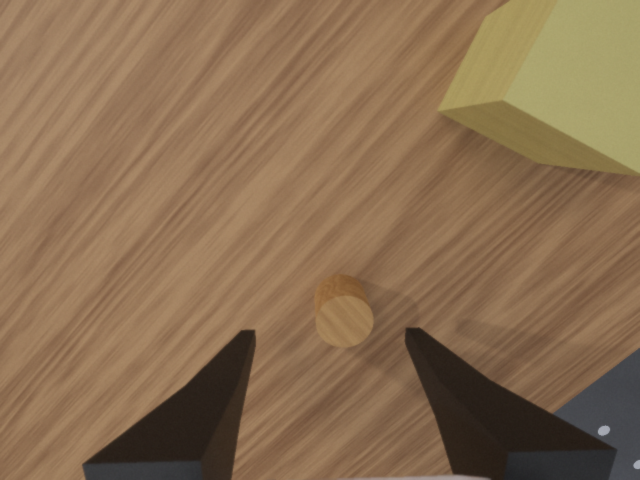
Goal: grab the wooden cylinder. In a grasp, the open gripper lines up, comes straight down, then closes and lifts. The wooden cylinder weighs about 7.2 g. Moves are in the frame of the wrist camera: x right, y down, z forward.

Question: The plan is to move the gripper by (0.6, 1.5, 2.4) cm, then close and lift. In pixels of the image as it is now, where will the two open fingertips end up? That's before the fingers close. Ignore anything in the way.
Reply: (278, 354) and (406, 352)

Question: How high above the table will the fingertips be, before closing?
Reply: 1.1 cm

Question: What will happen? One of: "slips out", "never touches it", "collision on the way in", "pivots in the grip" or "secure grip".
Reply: never touches it
